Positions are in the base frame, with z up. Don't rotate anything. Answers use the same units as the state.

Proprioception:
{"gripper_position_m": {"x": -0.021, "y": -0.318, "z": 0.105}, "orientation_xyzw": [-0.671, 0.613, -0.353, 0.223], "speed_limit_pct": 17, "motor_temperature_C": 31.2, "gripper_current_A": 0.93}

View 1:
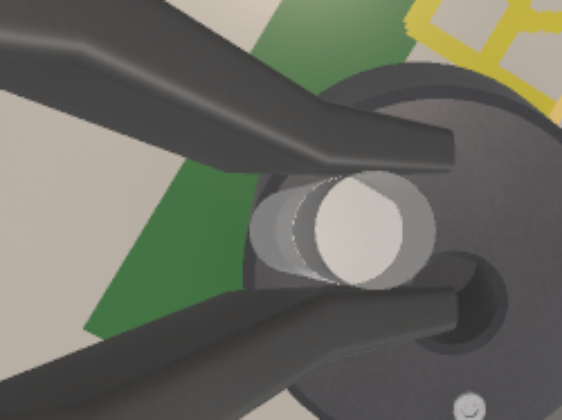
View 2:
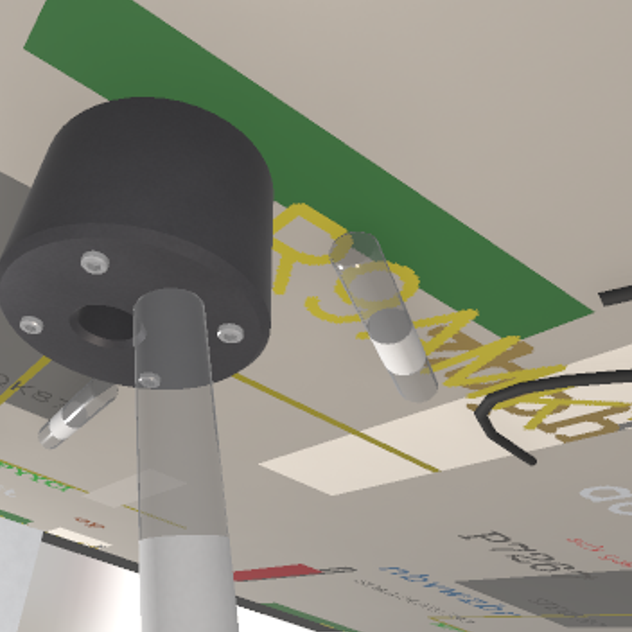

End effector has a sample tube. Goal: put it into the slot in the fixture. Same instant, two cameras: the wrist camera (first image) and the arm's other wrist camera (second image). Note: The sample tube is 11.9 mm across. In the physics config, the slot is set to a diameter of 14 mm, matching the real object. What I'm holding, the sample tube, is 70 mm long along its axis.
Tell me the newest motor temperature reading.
31.2 C

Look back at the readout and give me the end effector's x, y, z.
{"x": -0.021, "y": -0.318, "z": 0.105}
